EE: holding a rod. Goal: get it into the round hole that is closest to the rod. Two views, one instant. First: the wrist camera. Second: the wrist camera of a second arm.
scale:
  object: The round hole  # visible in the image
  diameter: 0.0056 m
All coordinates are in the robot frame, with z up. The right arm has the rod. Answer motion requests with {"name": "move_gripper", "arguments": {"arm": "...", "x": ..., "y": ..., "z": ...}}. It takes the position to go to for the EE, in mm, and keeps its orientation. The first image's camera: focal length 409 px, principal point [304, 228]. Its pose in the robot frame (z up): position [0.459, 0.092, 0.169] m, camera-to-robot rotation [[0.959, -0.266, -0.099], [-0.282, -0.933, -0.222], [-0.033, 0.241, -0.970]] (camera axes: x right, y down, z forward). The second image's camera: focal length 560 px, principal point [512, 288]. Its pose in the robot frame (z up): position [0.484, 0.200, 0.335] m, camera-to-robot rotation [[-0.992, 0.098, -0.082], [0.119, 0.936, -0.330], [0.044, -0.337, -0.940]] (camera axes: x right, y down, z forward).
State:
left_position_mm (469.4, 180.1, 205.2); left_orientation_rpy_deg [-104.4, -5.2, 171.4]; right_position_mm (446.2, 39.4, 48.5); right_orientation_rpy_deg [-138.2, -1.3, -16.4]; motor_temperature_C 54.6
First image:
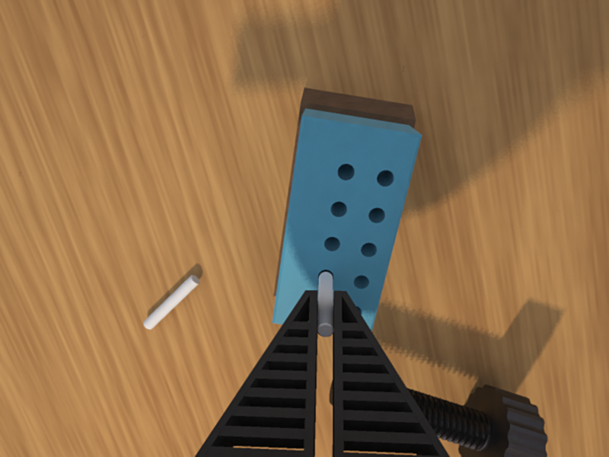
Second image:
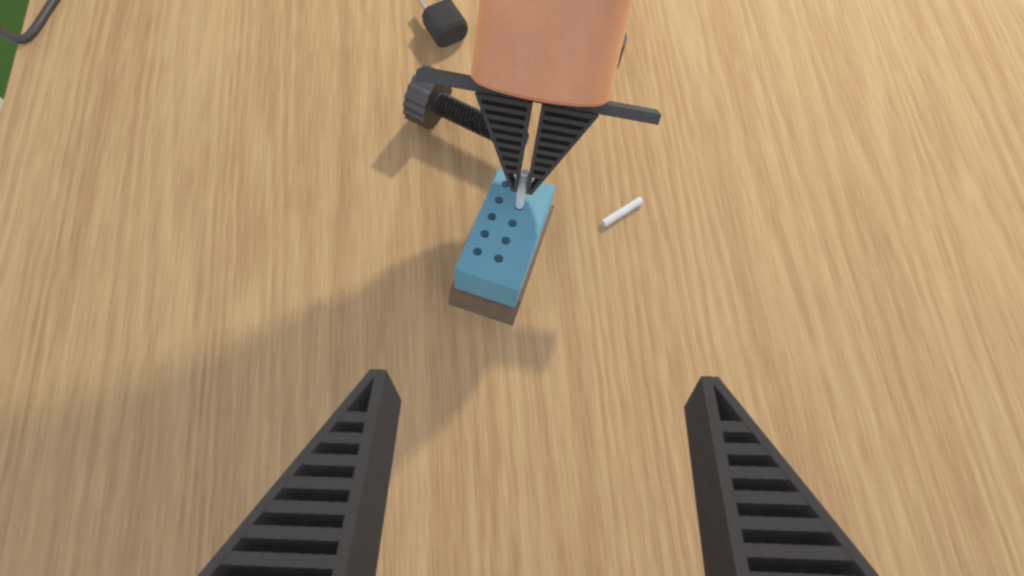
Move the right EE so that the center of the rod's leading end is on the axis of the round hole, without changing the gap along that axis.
{"name": "move_gripper", "arguments": {"arm": "right", "x": 446.3, "y": 39.7, "z": 48.5}}

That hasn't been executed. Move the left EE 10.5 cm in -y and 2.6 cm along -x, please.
{"name": "move_gripper", "arguments": {"arm": "left", "x": 443.4, "y": 75.1, "z": 205.2}}
